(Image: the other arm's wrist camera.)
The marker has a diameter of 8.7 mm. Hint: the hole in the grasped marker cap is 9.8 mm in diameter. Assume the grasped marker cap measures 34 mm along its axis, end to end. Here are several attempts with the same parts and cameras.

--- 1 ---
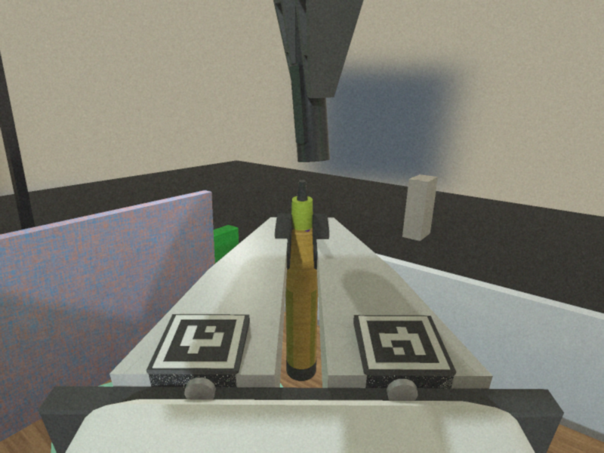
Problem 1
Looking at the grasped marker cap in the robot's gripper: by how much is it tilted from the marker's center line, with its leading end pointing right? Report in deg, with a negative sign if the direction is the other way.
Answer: +5
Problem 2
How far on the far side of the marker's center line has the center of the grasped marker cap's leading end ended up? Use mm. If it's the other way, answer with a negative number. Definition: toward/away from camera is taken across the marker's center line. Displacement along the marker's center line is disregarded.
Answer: +3
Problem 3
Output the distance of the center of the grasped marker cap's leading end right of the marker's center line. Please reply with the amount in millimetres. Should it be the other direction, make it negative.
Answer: +4
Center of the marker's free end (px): [302, 181]
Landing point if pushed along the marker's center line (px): [313, 178]

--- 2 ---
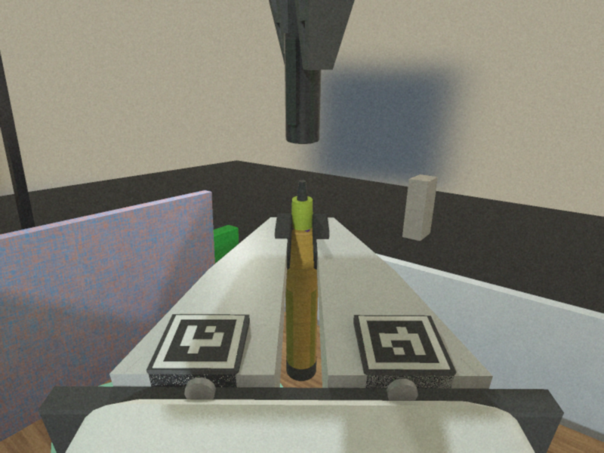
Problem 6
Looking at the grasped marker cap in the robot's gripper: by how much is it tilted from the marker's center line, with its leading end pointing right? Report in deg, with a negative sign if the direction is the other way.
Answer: 0
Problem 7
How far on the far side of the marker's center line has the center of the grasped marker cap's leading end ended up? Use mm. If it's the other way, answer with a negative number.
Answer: 0
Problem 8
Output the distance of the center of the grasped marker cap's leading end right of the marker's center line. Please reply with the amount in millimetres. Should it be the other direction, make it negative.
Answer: 0
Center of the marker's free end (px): [302, 181]
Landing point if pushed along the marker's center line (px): [302, 181]

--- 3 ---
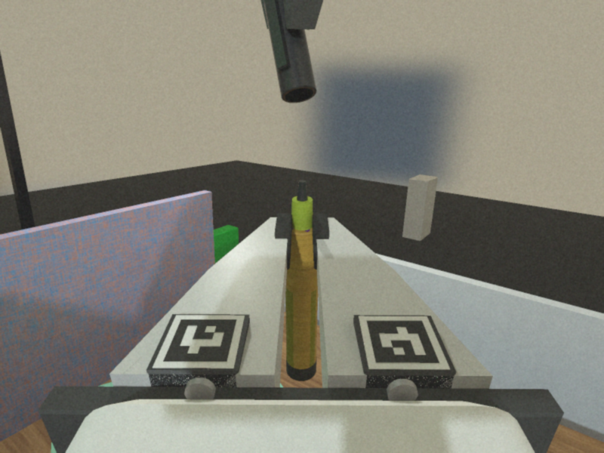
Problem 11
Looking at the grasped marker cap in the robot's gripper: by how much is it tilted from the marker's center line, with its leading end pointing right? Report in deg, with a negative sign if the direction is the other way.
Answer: +11
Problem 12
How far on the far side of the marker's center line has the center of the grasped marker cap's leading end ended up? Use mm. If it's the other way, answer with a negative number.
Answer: -1
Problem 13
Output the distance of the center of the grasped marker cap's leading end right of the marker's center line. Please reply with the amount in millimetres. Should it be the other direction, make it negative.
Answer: -1
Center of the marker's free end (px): [302, 181]
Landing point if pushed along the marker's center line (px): [299, 182]

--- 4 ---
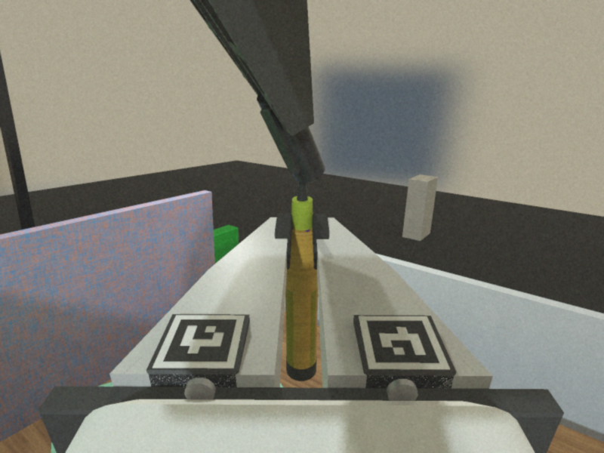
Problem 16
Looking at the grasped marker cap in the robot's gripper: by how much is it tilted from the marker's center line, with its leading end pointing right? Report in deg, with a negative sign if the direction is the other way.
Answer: +20
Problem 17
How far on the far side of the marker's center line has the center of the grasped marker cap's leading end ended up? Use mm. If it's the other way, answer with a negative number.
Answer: +1
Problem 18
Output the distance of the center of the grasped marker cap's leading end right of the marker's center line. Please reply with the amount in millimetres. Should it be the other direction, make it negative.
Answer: +3
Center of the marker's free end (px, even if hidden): [302, 181]
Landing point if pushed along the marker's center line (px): [309, 179]

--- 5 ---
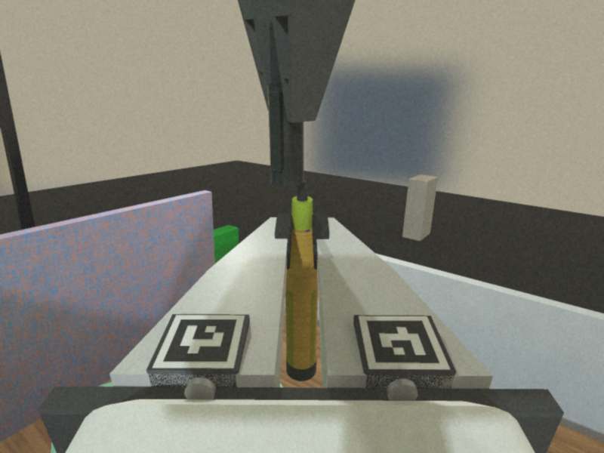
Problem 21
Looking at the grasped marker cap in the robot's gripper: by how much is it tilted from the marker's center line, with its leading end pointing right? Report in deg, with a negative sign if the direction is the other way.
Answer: 0
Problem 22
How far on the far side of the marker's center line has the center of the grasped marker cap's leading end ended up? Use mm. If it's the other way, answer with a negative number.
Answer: -2
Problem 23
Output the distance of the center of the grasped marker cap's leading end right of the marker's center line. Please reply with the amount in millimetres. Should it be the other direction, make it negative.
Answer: -6
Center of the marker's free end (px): [302, 181]
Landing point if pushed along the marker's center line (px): [287, 183]

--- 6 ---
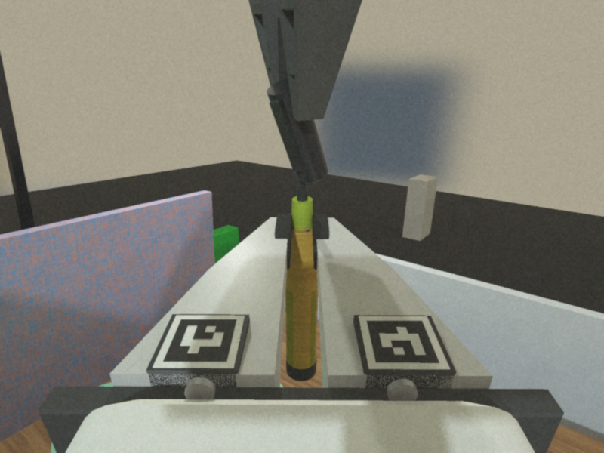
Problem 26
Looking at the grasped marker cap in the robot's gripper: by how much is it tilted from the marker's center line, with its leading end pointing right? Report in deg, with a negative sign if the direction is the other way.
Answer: +16
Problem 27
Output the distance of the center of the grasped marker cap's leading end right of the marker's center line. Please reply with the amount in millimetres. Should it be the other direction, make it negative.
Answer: +4
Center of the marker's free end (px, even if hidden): [302, 181]
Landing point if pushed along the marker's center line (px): [312, 181]

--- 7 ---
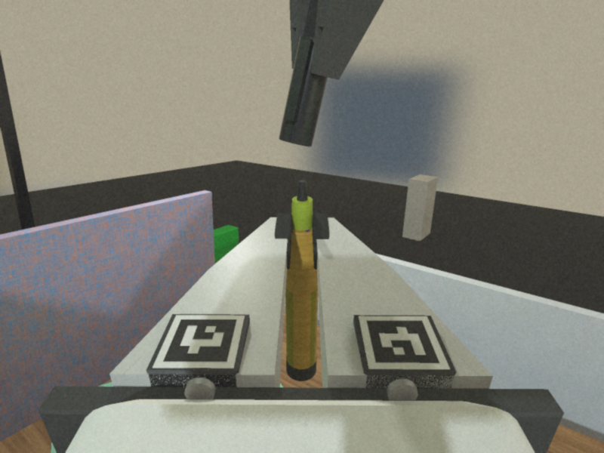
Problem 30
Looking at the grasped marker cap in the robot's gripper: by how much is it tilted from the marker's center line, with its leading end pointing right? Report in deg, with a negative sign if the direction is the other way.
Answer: -13
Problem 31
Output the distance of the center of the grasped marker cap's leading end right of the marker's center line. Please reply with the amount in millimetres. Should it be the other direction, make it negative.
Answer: -3
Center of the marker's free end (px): [302, 181]
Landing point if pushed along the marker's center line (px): [295, 181]

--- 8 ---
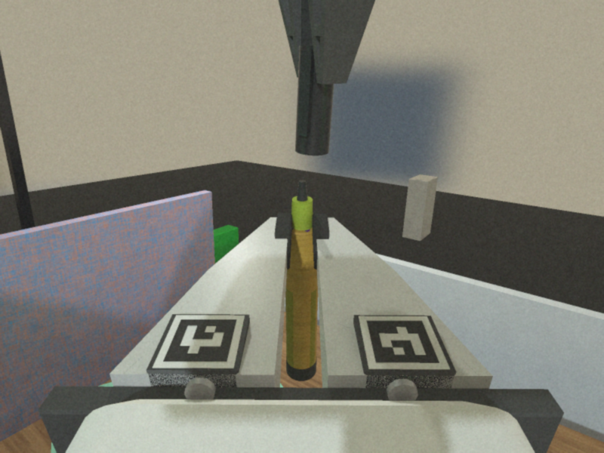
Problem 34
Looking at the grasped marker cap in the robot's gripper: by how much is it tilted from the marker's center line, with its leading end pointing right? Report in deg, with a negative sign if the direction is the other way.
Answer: -3
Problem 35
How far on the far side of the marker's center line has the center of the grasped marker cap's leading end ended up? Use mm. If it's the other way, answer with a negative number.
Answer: -2
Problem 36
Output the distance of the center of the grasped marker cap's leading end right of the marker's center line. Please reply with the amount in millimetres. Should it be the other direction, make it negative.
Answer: +3
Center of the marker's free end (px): [302, 181]
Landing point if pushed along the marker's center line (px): [311, 182]
